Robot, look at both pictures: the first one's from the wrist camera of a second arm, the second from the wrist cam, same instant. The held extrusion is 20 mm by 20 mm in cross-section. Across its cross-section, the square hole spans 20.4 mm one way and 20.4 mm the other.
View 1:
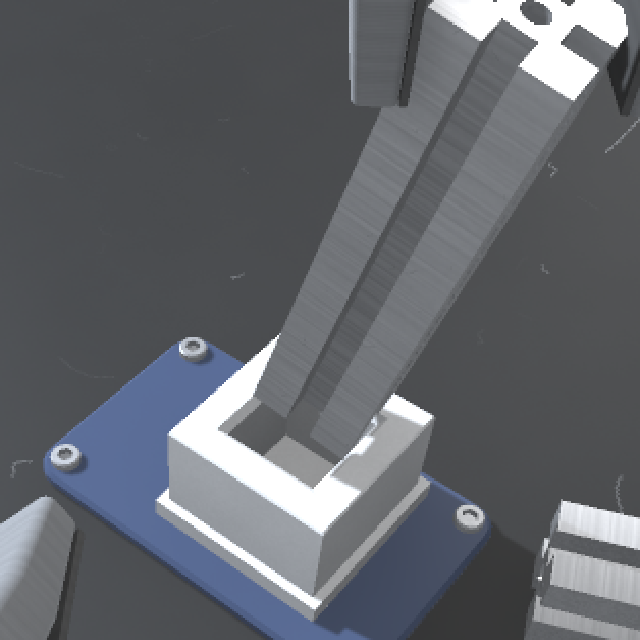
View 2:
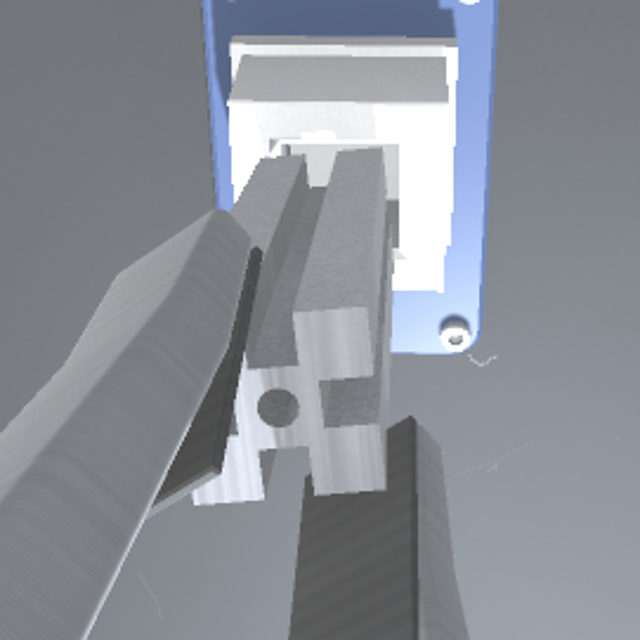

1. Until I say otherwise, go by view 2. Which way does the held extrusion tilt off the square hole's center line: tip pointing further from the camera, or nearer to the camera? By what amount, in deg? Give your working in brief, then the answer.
Tip at [327, 212]
50 mm back along its center line: [303, 307]
If it were straight, that would be at [308, 394]
The difference has a component of 79.5 px nearer to the camera
At about 6.42 px/mm, that's 79.5 / 6.42 = 12.4 mm
Its back end leans asin(12.4 / 50) = 14° that way, so its tip points further from the camera
So: further, 14°
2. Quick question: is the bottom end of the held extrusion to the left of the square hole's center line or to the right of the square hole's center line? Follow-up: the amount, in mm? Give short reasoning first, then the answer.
Tip at [327, 212], square hole at [340, 201]
Gap along the axis ≈ 9.9 mm
Pushed straight in, it lands at [330, 184]
Its miss has a component of 10.9 px to the left
Scale that way ≈ 5.84 px/mm
Offset = 10.9 / 5.84 = 1.9 mm
So: left, 1.9 mm
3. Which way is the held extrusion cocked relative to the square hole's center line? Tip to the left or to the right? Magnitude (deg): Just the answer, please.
right, 2°
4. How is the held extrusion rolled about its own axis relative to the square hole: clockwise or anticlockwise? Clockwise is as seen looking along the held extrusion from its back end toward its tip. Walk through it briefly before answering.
Across its tip, its midline runs from [267, 217] to [388, 206]
Matched to the square hole, that would run from [267, 211] to [388, 212]
So it's rolled about 6° anticlockwise
So: anticlockwise
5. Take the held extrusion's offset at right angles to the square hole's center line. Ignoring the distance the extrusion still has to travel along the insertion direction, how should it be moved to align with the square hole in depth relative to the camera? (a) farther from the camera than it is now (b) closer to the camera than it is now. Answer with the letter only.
a
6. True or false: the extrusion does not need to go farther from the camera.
False
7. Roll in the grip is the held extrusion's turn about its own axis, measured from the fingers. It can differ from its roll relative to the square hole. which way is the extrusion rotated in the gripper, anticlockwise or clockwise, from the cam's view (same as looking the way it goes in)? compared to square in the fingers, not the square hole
clockwise
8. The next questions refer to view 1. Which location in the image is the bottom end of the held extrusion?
[325, 392]
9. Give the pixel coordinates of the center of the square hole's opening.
[302, 424]
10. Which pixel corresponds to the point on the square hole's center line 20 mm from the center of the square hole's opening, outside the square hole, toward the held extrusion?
[312, 349]
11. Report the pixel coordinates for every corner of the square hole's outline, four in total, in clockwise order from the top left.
[227, 428], [292, 369], [377, 419], [313, 483]
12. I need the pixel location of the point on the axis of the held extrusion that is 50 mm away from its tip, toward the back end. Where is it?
[430, 204]
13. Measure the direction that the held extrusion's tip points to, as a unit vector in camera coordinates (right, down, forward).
[-0.20, 0.44, 0.87]
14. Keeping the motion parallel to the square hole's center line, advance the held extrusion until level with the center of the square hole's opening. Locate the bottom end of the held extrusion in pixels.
[320, 427]
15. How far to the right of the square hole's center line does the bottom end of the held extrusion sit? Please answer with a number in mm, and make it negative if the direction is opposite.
3.5
